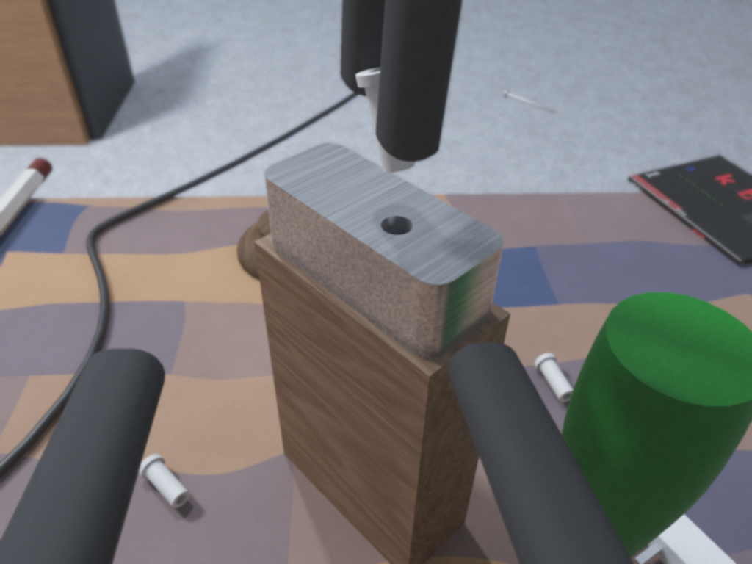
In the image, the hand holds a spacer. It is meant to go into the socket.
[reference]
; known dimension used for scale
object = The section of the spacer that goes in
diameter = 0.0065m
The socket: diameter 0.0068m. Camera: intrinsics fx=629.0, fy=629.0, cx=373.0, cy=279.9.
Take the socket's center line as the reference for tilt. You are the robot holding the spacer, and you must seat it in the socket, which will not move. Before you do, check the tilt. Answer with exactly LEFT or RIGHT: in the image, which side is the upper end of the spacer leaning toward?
LEFT
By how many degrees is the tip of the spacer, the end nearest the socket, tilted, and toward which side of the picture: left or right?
14° to the right
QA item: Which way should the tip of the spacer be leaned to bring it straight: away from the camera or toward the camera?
The tip should be leaned 15° away from the camera.
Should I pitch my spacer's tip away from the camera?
Yes.
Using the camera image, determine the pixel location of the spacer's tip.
(399, 167)
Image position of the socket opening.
(396, 225)
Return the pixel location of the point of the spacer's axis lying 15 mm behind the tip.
(383, 89)
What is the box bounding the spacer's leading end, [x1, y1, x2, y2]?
[382, 161, 415, 172]
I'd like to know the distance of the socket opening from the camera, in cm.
13.2 cm
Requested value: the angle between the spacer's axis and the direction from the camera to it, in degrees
75 degrees
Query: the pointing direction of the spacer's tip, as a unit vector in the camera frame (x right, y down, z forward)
[0.21, 0.88, 0.42]
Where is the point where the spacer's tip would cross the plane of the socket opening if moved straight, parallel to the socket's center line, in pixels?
(396, 225)
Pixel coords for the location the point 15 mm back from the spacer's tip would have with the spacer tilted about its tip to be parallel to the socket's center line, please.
(402, 94)
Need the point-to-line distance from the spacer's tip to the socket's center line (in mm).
0.1 mm
